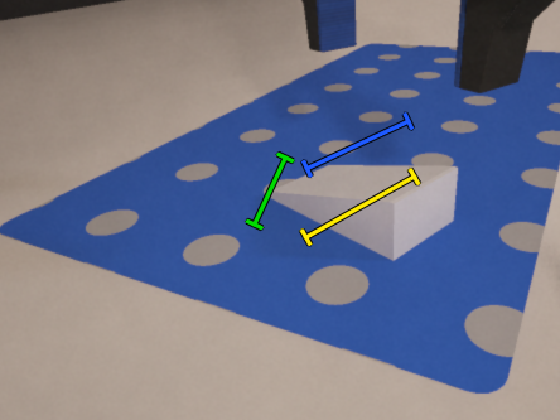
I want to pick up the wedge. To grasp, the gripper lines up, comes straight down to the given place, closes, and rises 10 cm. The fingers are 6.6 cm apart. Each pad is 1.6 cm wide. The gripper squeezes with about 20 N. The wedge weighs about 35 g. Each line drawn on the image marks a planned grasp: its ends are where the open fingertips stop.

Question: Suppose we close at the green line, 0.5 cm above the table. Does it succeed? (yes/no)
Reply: no
